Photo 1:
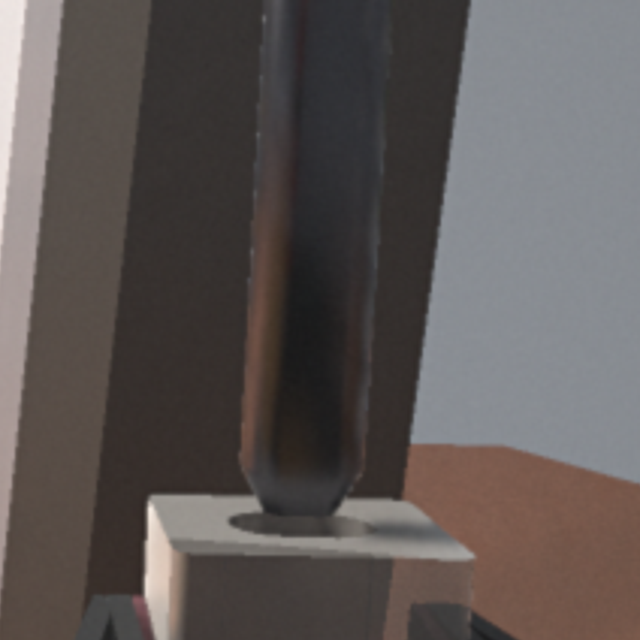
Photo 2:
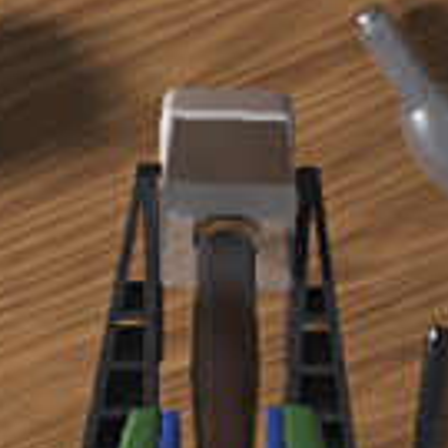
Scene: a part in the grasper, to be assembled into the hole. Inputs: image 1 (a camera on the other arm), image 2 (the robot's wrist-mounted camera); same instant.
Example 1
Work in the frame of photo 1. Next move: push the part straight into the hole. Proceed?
Yes. It's lined up and straight, so push it straight in.

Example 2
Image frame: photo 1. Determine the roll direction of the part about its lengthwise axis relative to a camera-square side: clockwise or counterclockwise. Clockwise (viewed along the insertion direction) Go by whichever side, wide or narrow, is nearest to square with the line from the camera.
counterclockwise
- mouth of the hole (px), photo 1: [301, 524]
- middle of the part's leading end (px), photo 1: [298, 511]
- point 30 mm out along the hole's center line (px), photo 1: [321, 179]
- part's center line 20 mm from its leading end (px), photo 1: [312, 282]
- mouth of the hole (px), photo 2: [227, 237]
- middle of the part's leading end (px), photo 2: [225, 241]
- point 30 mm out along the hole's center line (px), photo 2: [227, 312]
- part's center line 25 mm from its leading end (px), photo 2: [225, 302]
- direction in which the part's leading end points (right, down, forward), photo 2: [0.01, -0.54, 0.84]
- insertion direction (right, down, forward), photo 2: [0.01, -0.54, 0.84]
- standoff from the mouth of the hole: 1.2 mm
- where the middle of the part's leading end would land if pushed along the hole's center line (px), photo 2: [225, 238]
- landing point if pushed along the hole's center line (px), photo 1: [298, 525]

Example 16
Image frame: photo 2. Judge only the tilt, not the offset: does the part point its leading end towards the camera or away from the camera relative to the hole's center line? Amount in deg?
0.0 degrees
